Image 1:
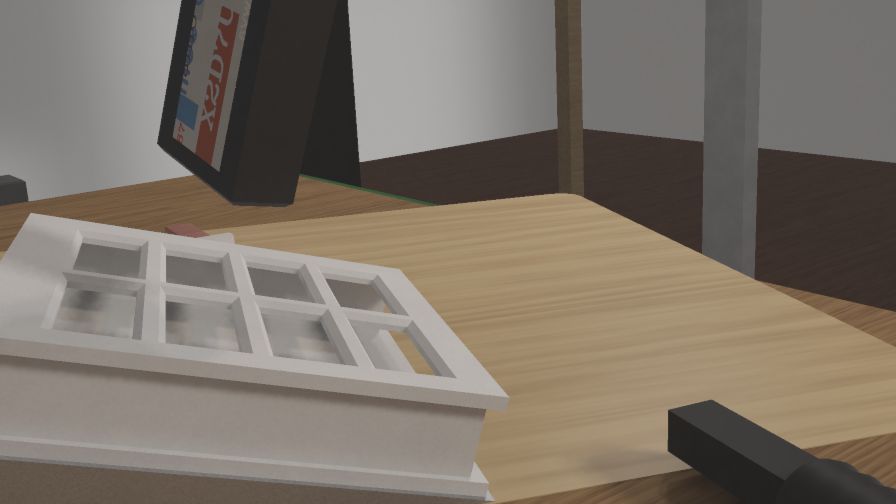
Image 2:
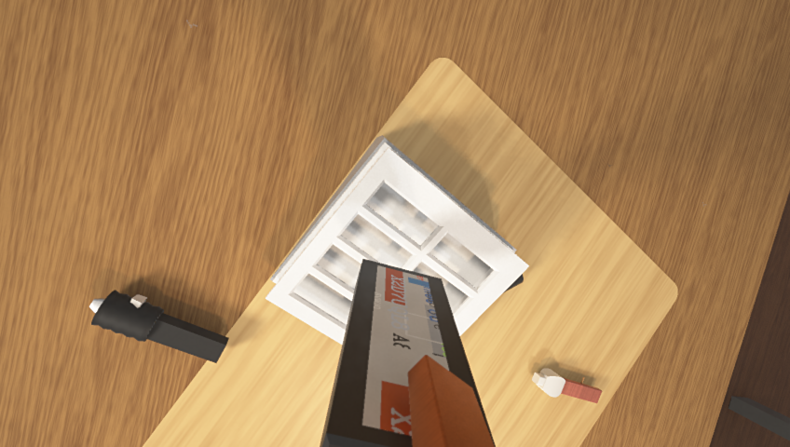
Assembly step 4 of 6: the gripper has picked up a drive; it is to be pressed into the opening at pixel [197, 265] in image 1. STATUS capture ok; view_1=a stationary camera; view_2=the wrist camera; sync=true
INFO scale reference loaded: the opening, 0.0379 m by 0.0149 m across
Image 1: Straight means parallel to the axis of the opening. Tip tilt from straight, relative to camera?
7.1° away from the camera.
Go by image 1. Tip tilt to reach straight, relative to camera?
7.1° toward the camera.
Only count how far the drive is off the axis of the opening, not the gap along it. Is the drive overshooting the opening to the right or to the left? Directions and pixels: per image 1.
right
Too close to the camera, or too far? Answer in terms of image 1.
Too close.
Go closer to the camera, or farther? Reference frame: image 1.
Farther.
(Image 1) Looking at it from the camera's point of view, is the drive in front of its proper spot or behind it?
front
